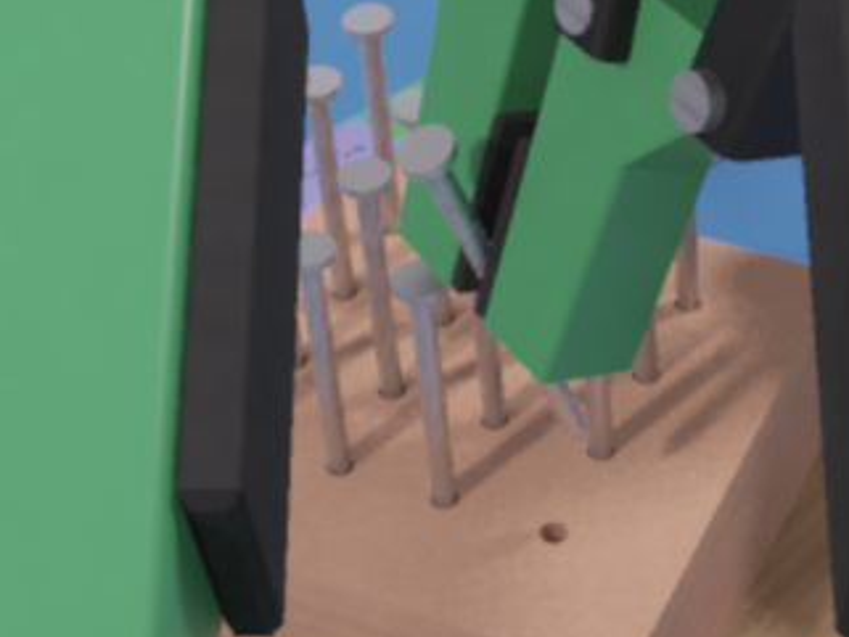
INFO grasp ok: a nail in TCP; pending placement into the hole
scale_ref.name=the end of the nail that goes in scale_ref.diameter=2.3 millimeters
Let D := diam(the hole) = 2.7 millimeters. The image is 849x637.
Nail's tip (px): (586, 445)
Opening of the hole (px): (553, 532)
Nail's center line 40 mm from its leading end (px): (432, 164)
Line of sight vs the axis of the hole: 43.0°
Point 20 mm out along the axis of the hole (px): (541, 374)
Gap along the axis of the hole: 8.8 mm
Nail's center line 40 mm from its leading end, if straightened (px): (562, 94)
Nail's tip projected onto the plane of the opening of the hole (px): (591, 512)

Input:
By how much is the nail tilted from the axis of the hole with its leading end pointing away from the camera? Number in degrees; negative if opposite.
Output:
8.3

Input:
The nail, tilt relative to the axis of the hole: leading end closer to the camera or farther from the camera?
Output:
Farther

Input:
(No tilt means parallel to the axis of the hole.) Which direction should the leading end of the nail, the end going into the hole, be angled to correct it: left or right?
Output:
left

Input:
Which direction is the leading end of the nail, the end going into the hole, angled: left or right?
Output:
right

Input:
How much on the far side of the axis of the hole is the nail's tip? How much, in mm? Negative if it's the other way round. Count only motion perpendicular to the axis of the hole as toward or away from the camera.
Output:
2.2

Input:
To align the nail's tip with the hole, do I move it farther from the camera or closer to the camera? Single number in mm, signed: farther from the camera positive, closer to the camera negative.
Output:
-2.2
